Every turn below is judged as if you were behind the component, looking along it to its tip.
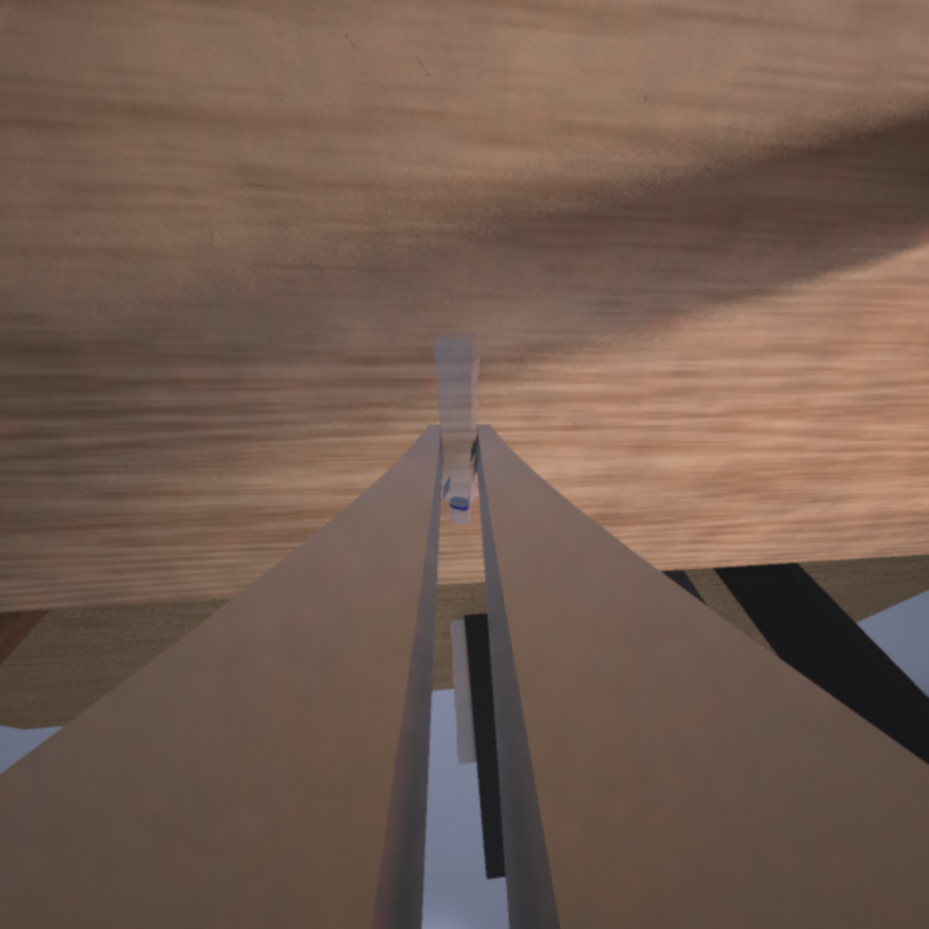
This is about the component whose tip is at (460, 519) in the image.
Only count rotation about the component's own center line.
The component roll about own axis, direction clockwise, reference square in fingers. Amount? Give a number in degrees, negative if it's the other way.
18
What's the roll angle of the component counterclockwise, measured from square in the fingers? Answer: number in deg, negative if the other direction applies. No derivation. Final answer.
-18
